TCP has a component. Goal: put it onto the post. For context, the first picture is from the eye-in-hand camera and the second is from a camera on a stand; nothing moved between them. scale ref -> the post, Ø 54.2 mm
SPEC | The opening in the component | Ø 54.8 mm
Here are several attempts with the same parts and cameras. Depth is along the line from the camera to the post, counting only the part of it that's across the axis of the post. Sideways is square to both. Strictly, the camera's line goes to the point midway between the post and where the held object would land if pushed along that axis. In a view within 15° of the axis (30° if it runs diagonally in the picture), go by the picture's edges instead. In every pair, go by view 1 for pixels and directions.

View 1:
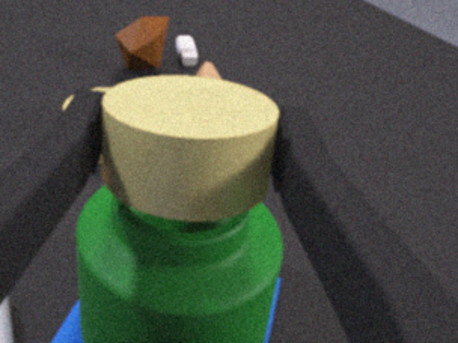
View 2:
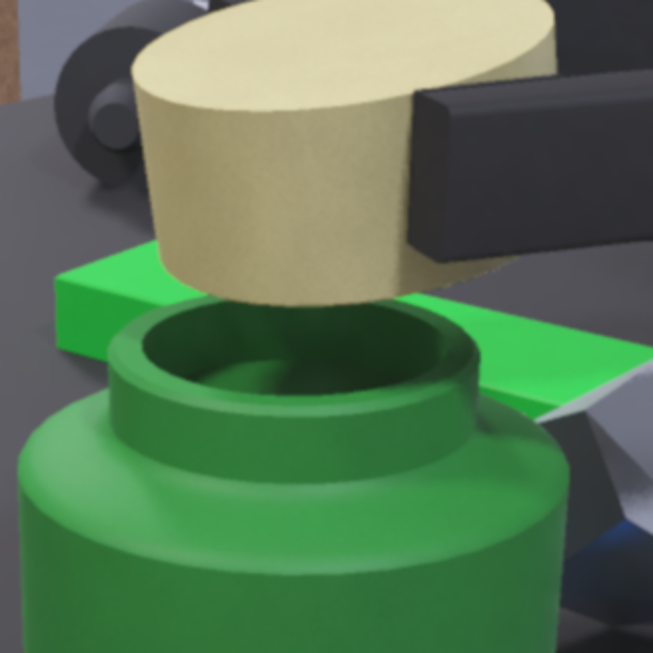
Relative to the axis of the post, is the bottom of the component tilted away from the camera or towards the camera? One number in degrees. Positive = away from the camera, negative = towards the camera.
-8
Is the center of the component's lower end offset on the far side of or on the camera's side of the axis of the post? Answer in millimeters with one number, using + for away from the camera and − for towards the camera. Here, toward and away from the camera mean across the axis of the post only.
-10.1
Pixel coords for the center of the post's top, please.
x=181, y=192

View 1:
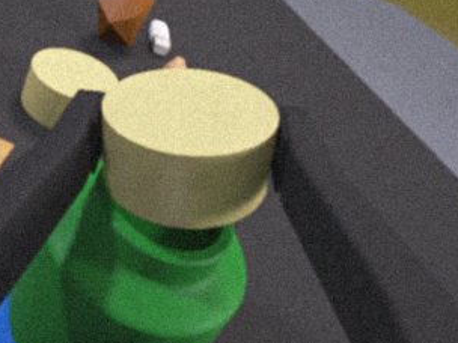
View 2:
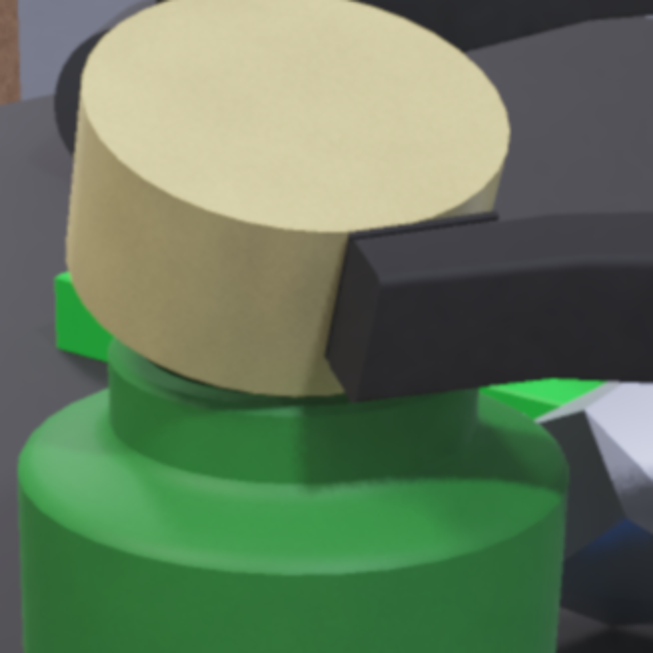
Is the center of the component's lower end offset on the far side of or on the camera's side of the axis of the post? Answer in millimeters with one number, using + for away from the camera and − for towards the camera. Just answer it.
4.0
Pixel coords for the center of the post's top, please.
x=167, y=200

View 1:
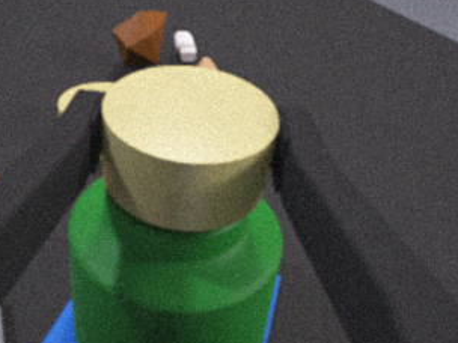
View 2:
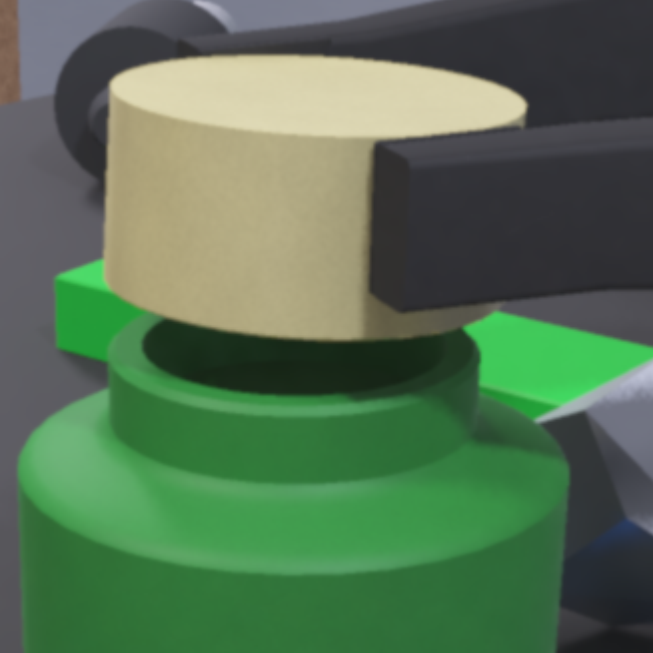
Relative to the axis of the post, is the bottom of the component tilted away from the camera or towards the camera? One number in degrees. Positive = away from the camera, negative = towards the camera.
4
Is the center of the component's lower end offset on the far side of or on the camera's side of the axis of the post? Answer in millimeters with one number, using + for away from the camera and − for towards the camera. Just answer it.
-2.0
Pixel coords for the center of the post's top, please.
x=177, y=185

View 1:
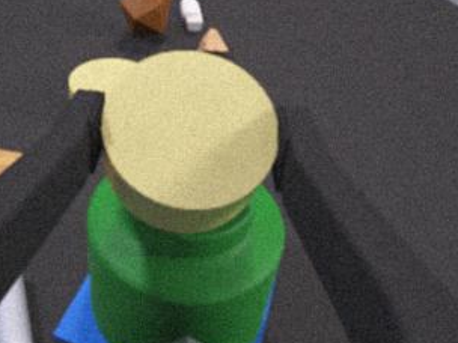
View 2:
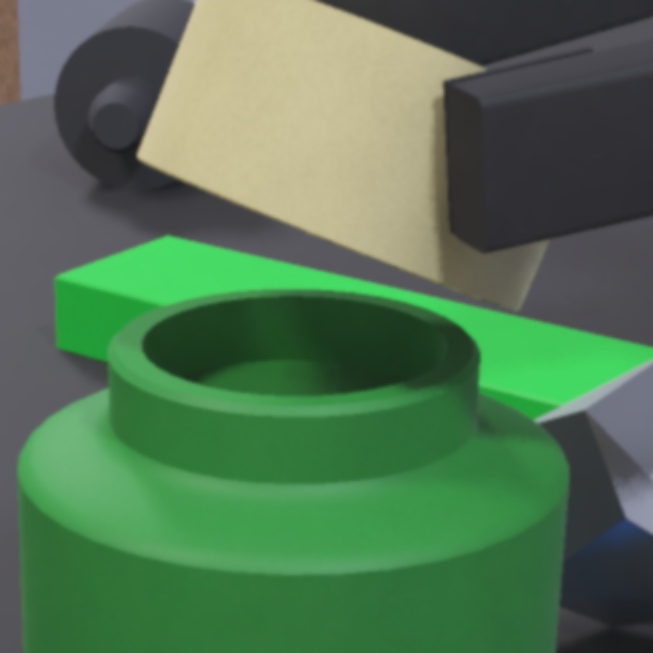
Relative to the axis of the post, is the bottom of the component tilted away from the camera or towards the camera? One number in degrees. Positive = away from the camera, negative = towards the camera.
25
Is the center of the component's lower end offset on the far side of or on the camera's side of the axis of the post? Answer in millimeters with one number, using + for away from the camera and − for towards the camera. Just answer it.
-3.2
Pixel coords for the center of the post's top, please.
x=188, y=183

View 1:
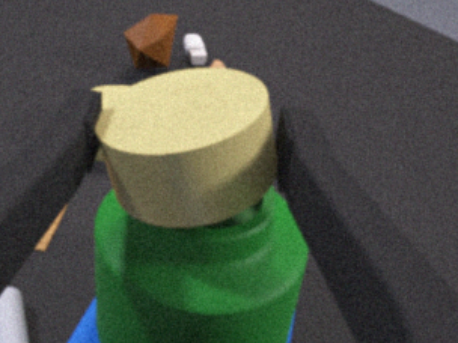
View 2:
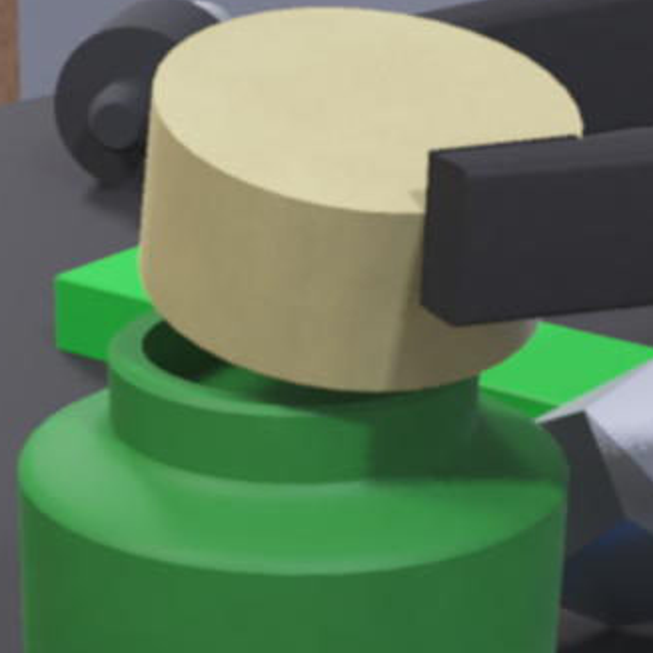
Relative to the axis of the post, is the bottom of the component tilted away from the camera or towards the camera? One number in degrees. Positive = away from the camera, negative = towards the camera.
0
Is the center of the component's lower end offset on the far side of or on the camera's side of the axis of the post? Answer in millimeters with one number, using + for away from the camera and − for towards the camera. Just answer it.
-5.4
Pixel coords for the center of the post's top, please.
x=203, y=187

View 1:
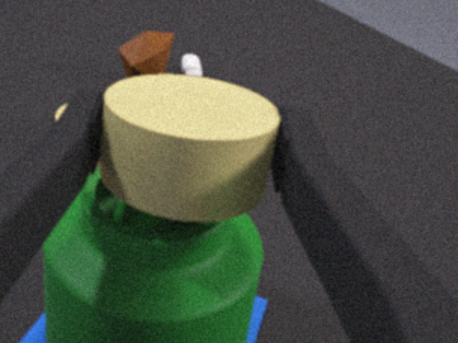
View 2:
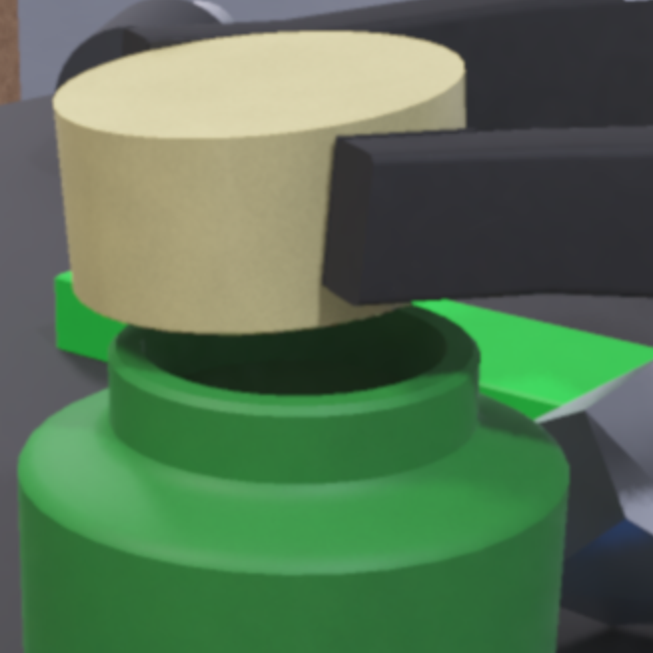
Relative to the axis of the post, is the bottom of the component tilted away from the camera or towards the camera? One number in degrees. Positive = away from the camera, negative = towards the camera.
-4
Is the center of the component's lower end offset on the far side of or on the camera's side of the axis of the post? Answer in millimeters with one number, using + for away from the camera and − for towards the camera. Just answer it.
-0.3
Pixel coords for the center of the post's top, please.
x=156, y=192
